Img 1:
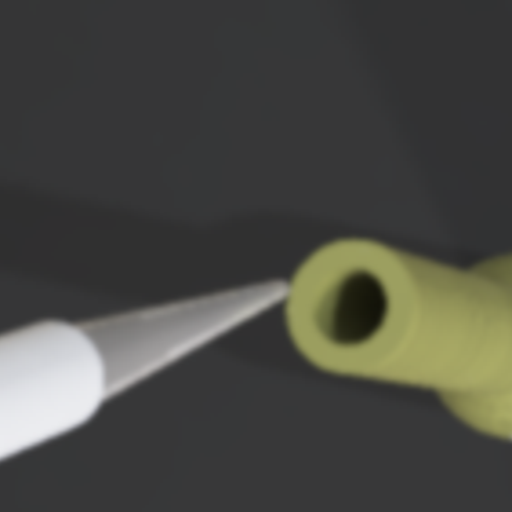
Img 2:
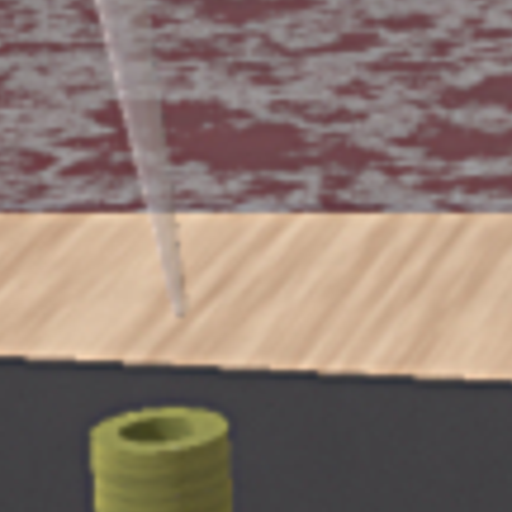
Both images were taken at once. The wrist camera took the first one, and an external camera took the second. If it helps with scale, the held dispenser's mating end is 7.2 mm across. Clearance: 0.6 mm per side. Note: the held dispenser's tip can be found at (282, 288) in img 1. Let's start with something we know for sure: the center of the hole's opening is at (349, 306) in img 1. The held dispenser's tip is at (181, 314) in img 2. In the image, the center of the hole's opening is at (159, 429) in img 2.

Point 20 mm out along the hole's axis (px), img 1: (278, 289)
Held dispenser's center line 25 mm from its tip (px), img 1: (183, 325)
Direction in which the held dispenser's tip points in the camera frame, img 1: [0.53, -0.23, 0.82]
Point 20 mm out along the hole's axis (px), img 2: (147, 242)
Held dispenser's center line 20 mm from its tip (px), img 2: (145, 122)
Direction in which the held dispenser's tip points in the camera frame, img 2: [0.18, 0.98, 0.02]
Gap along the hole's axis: 0.0120 m
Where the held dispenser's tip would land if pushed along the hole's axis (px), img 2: (188, 425)
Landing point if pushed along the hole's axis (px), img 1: (324, 298)

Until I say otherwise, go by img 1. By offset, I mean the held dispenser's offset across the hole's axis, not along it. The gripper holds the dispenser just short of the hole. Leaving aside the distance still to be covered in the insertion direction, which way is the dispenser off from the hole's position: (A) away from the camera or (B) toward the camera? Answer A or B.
A

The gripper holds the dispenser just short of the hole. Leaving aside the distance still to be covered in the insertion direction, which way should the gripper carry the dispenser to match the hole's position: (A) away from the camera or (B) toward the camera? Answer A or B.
B

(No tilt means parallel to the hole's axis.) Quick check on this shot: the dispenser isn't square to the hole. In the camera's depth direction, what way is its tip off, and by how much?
Away from the camera, 4°

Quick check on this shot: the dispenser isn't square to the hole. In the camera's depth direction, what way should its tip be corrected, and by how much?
Toward the camera, 4°

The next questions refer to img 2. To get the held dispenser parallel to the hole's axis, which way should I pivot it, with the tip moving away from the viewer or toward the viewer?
Away

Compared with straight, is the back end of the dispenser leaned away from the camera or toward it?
Away from the camera
